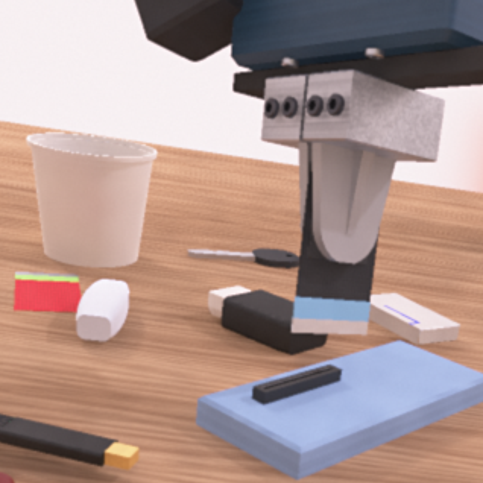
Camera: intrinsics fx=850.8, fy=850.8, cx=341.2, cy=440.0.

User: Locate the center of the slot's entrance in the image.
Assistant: (299, 377)
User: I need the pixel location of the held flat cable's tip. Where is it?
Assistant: (330, 333)
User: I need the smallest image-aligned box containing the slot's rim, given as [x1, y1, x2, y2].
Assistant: [262, 367, 333, 388]
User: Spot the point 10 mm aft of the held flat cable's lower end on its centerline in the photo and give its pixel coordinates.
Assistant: (334, 299)
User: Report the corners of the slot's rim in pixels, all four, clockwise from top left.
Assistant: (262, 387), (330, 367), (333, 368), (265, 388)
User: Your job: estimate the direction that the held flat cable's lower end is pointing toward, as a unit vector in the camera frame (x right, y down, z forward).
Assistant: [-0.12, 0.97, 0.21]
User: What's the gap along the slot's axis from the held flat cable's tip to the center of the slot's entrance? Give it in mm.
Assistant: 14 mm
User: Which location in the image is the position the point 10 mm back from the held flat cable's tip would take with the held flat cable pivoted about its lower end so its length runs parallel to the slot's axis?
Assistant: (334, 301)
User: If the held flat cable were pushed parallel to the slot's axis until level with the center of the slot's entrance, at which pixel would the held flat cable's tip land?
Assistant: (323, 377)
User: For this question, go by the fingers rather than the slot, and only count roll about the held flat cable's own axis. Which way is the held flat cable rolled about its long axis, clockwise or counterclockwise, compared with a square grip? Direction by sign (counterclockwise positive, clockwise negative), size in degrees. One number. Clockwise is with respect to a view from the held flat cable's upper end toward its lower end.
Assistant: 0
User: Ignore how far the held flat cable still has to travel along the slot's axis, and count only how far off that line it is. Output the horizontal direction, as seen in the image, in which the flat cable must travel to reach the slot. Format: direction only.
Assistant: left
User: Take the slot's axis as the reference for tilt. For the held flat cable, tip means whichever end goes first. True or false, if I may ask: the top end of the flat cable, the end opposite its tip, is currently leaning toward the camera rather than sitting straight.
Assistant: False
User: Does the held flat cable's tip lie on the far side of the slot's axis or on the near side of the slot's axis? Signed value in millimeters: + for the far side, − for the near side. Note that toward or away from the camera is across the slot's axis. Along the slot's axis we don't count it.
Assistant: 3
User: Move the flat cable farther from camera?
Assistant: No
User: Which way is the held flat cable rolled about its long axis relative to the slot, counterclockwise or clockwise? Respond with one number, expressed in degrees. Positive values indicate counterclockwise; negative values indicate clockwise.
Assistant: -9
